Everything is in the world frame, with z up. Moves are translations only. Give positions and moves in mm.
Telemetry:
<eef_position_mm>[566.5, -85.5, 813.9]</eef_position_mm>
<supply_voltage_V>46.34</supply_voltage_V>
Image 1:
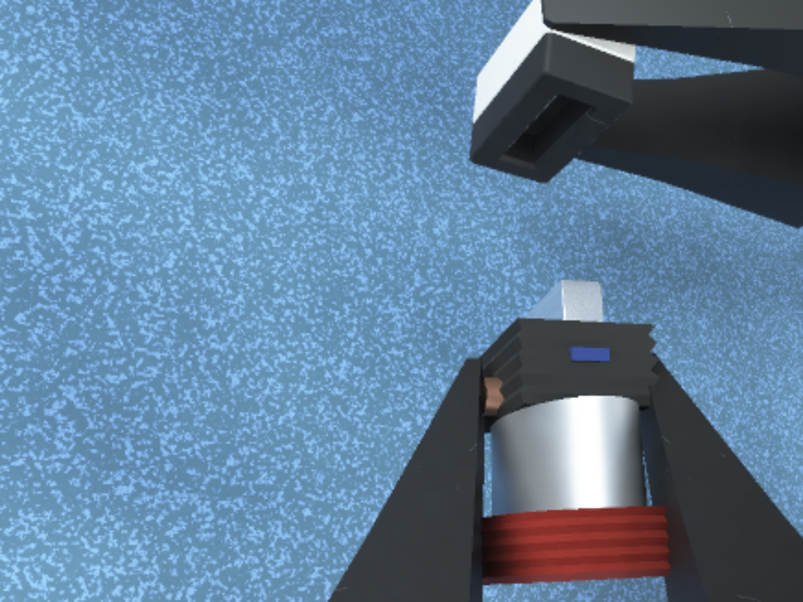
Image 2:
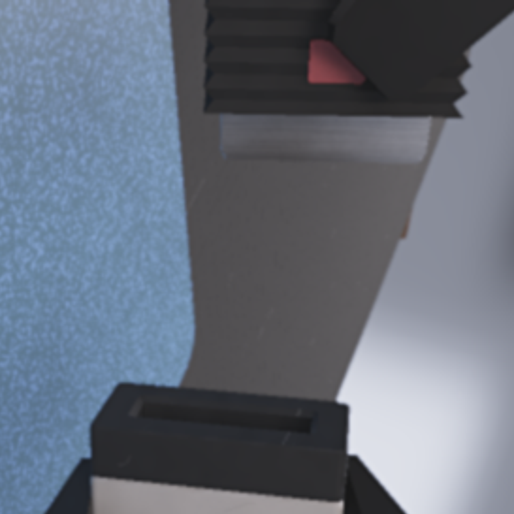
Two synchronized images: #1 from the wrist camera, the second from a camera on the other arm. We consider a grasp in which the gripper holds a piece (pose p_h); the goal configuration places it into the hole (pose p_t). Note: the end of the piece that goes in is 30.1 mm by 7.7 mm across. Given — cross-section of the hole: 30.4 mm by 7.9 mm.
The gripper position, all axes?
[566.5, -85.5, 813.9]

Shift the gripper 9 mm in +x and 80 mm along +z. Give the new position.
[575.5, -85.5, 893.9]
